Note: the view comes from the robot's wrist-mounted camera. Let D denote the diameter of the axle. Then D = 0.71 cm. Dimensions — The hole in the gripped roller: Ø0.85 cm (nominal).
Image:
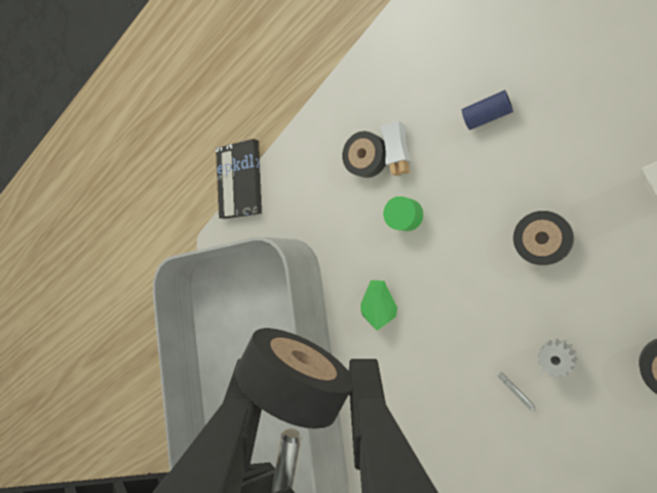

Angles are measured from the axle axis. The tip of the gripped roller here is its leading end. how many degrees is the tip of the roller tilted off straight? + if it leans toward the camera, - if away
+6°
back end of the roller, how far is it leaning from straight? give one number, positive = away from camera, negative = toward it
+6°
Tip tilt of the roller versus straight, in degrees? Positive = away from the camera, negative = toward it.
-6°
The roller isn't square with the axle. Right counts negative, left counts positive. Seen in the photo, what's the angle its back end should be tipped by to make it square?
17°
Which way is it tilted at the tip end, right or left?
left
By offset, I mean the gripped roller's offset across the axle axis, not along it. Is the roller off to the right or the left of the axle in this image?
The left
